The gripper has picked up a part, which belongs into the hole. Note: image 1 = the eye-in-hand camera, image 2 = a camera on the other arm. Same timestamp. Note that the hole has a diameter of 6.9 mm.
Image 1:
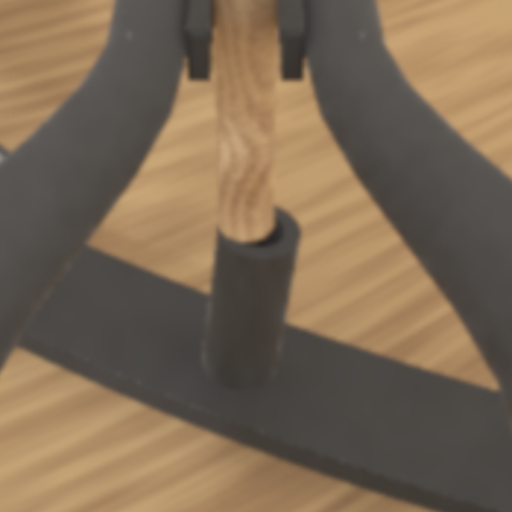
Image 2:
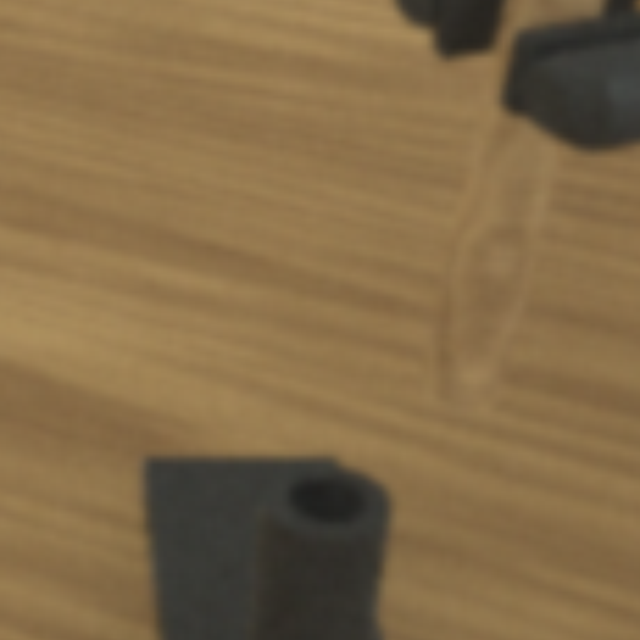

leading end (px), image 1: (245, 222)
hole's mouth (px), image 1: (259, 229)
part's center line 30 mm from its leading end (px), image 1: (245, 17)
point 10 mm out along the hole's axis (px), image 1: (267, 174)
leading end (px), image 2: (458, 389)
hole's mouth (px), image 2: (327, 500)
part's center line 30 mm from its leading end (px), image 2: (537, 69)
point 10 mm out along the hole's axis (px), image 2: (339, 402)
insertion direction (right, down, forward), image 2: [-0.03, 0.83, 0.56]
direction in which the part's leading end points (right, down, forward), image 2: [-0.08, 0.77, 0.63]
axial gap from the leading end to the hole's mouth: 10.5 mm
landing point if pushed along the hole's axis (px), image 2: (441, 491)
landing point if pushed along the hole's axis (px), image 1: (237, 280)
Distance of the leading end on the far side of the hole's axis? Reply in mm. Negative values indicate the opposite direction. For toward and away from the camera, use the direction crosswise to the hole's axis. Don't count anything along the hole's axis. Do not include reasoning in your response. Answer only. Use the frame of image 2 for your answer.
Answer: 3.9
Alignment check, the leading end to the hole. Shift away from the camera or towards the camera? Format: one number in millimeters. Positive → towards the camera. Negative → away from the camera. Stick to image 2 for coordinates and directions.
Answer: 3.9
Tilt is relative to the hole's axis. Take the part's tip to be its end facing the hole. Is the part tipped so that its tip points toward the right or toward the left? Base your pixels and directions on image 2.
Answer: Its tip points toward the left.
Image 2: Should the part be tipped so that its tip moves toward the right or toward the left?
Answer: Its tip should move toward the right.
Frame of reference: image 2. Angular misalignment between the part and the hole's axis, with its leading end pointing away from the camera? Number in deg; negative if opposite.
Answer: 4
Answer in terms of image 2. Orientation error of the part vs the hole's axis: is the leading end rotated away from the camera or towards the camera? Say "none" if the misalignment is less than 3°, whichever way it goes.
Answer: away
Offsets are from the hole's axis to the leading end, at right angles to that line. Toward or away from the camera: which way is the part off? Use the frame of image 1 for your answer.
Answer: Toward the camera
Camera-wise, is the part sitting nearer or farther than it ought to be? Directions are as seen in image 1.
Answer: nearer
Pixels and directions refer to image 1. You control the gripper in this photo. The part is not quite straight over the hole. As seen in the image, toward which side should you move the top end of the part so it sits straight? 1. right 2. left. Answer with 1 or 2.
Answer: 1
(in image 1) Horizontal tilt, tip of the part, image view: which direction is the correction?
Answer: Left
